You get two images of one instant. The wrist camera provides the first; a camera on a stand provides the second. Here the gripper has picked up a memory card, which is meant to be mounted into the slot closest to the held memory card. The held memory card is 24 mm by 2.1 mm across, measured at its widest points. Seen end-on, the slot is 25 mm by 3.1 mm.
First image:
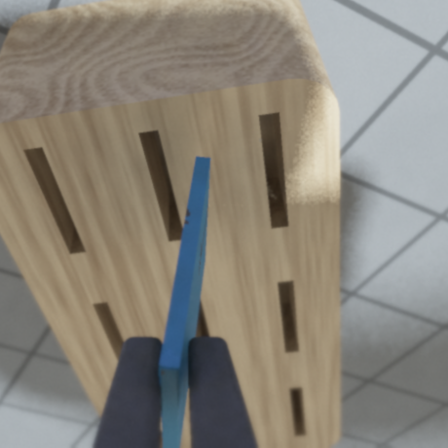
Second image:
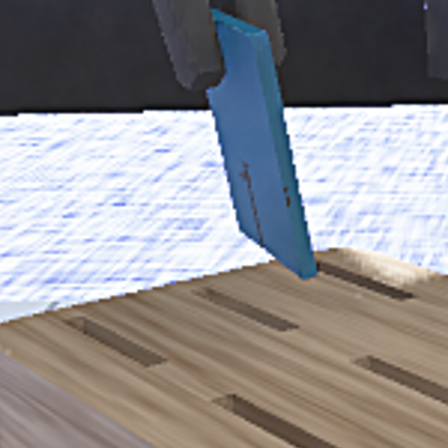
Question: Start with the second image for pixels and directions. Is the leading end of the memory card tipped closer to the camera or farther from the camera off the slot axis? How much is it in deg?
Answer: Farther, 6°

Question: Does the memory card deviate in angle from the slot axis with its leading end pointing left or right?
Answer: Right

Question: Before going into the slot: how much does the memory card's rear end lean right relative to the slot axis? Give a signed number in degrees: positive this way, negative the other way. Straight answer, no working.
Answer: -7

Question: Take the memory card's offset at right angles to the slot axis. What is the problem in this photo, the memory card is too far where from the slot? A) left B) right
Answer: B

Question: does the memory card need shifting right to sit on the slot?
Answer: no

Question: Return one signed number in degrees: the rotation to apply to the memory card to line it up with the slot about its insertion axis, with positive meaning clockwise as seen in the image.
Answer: -10

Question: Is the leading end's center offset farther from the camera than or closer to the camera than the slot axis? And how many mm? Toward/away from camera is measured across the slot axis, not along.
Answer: Farther, 3.1 mm

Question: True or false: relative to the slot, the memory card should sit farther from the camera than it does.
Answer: False
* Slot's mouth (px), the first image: (163, 190)
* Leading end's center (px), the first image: (201, 211)
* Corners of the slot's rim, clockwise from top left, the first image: (138, 132), (158, 129), (185, 239), (168, 241)
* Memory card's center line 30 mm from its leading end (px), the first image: (172, 401)
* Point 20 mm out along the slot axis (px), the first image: (162, 289)
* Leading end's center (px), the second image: (276, 253)
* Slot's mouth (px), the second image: (242, 308)
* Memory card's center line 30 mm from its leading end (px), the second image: (228, 33)
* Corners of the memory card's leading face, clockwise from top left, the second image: (238, 231), (252, 227), (318, 276), (303, 281)
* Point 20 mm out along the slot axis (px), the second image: (228, 159)
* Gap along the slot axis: 6.3 mm
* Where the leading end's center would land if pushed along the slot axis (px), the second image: (280, 298)
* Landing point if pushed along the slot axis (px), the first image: (199, 184)

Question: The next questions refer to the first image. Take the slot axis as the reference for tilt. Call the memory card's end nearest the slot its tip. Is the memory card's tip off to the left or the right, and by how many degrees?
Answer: The right, 9°

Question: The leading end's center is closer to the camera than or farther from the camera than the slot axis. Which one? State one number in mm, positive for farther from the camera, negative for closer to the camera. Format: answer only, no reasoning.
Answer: -1.2

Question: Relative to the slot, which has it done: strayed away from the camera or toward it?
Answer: toward
